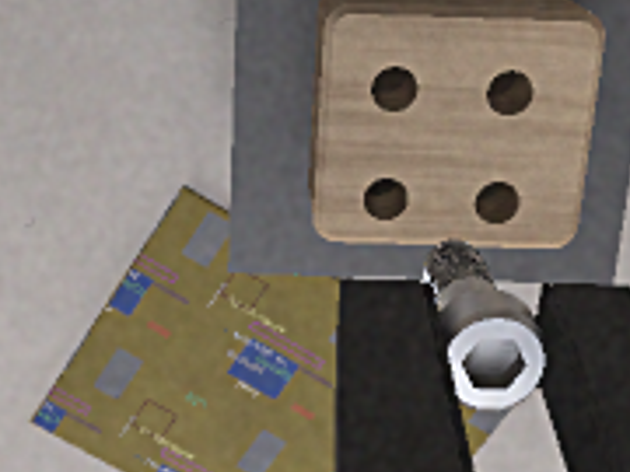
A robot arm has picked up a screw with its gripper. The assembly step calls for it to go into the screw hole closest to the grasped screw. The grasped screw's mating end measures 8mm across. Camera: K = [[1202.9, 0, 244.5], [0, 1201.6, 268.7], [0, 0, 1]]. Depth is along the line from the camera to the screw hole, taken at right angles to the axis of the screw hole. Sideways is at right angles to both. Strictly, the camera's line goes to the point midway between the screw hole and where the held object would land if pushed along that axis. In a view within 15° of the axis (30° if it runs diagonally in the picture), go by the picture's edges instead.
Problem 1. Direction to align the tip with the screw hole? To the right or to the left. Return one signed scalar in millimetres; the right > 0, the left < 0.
3.0

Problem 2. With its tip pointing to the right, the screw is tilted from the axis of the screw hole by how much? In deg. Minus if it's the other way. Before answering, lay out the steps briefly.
Tip at (452, 266)
20 mm back along its center line: (479, 330)
If it were straight, that would be at (479, 330)
The difference has a component of 0.0 px to the left
At about 8.79 px/mm, that's 0.0 / 8.79 = 0.0 mm
Its back end leans asin(0.0 / 20) = 0° that way
Answer: 0

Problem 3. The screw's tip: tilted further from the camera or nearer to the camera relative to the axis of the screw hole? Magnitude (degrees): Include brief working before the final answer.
If it were straight, the screw would be seen about 23° from end-on
It's seen about 23° from end-on
Its back end leans 23 - 23 = 0°
Answer: 0°

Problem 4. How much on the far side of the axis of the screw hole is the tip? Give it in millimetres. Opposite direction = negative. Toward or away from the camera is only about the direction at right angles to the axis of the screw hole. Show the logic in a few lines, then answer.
Tip at (452, 266), screw hole at (394, 89)
Gap along the axis ≈ 72.1 mm
Pushed straight in, it lands at (392, 125)
Its miss has a component of 32.0 px further from the camera
Scale that way ≈ 5.21 px/mm
Offset = 32.0 / 5.21 = 6.1 mm
Answer: 6.1
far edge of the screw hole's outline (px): (403, 109)
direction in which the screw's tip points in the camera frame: [0.01, -0.37, 0.93]
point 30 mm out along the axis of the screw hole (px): (415, 132)
